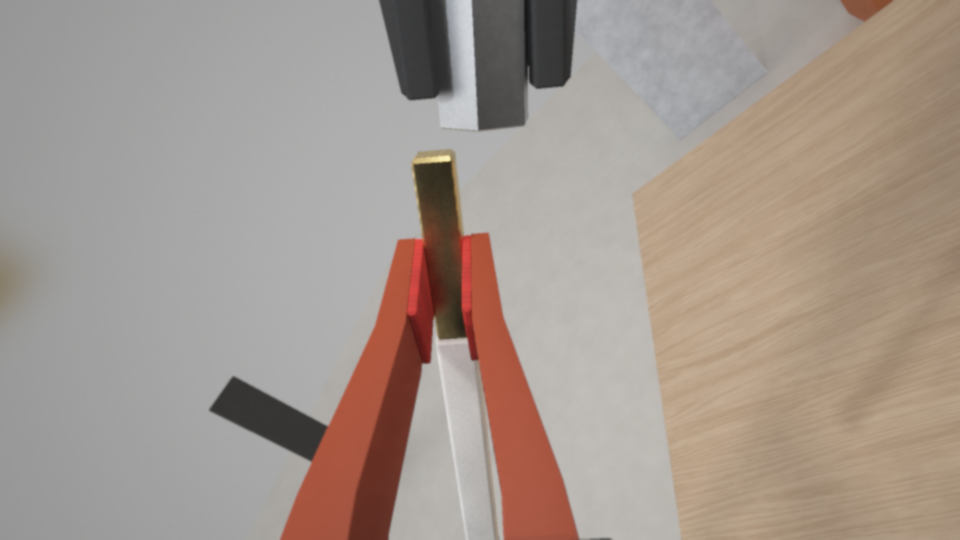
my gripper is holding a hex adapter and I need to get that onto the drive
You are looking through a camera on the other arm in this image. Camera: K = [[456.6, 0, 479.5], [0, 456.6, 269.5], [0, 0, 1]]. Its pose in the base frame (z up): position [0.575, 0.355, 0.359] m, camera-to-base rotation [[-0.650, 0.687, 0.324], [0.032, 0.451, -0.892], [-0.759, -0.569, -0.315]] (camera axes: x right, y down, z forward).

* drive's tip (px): (433, 153)
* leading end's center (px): (485, 123)
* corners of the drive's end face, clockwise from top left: (418, 151), (451, 148), (449, 155), (413, 158)
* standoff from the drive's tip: 0.49 cm
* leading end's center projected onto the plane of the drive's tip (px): (487, 145)

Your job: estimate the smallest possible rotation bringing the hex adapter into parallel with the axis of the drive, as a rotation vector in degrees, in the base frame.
[0, 2, 0]

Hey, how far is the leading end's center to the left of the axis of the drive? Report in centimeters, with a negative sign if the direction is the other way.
-1.28

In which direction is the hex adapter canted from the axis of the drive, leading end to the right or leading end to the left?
left

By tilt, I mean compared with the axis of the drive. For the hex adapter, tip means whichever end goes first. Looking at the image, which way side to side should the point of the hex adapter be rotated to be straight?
Right

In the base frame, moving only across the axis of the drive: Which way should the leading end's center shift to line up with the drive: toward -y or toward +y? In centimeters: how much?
0.41 cm +y

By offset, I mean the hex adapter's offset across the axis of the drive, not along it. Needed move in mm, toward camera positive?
3.7 mm

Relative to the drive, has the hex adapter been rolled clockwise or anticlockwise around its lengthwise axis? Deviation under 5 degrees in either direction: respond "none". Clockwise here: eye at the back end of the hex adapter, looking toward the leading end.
clockwise

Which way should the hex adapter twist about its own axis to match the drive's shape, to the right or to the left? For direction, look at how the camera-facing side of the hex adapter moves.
right
